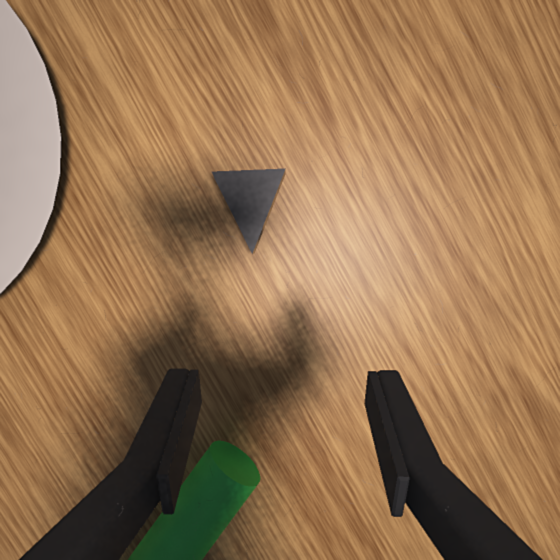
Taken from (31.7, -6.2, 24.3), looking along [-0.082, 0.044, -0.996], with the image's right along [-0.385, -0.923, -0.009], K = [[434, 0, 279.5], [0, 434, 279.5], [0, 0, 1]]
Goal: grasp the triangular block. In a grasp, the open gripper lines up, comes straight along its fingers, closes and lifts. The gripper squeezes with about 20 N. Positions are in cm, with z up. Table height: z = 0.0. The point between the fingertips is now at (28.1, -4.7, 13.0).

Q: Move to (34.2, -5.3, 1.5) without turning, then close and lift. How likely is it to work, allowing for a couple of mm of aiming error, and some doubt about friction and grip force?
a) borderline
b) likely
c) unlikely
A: a
